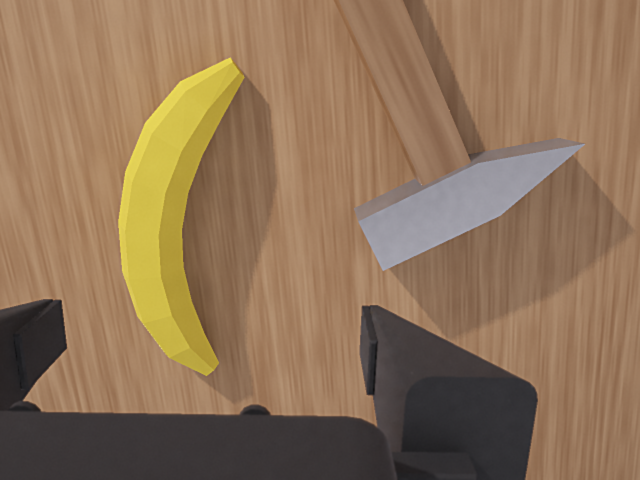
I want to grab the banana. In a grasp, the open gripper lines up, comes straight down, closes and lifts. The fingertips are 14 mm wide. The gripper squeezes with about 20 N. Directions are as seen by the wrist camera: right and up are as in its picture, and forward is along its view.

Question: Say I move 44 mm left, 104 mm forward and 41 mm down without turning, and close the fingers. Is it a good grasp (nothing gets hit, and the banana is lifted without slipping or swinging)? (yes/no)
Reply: no
